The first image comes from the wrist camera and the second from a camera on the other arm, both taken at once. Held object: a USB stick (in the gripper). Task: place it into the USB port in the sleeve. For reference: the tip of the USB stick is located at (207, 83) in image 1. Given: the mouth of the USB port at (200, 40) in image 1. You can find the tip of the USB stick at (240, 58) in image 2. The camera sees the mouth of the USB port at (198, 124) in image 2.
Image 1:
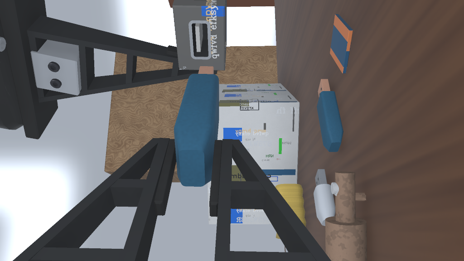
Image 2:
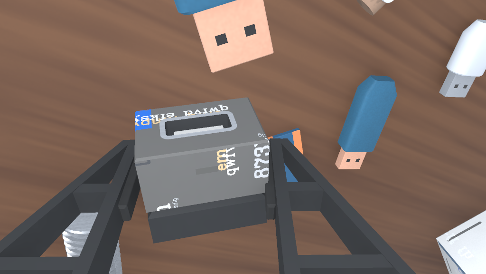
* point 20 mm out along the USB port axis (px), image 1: (195, 73)
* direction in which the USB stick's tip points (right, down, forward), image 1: [0.01, -0.50, 0.86]
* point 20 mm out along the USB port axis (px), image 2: (187, 23)
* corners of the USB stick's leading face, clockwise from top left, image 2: (208, 63), (267, 44), (274, 53), (212, 73)
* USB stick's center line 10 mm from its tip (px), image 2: (227, 7)
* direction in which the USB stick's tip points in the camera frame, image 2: [0.23, 0.76, 0.60]
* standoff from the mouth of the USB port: 11.5 mm
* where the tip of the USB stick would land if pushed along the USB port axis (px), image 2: (241, 111)
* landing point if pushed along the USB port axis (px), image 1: (209, 64)
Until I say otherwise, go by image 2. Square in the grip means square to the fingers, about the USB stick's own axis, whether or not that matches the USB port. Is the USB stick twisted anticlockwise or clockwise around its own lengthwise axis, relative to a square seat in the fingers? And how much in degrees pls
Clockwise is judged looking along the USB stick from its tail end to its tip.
0°
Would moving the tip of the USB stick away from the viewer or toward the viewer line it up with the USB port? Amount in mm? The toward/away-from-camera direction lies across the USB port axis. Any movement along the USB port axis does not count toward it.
4.0 mm toward
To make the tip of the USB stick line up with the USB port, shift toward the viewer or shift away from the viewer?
toward
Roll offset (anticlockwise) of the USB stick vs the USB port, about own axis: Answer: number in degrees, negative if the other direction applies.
0
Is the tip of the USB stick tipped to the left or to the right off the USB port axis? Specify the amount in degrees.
12° right
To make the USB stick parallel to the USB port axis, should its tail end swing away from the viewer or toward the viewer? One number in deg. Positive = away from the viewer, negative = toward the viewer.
1
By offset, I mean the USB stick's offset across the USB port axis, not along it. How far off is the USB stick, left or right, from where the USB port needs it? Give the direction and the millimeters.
8.9 mm right
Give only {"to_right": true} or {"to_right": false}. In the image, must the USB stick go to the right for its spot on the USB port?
{"to_right": false}
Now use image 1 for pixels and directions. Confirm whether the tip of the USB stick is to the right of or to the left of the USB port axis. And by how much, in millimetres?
4.2 mm right
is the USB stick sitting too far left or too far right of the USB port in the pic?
too far right
